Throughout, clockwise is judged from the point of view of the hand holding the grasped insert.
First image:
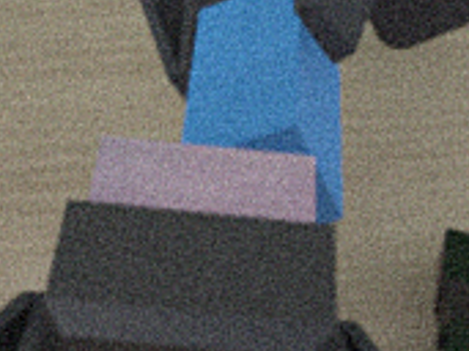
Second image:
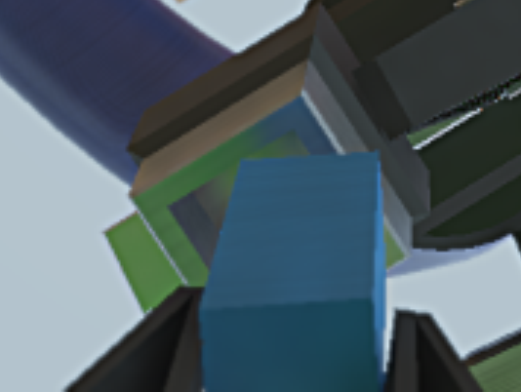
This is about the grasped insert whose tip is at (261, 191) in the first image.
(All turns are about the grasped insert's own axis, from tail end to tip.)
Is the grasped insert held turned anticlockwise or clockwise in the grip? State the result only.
Anticlockwise
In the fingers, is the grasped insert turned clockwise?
No
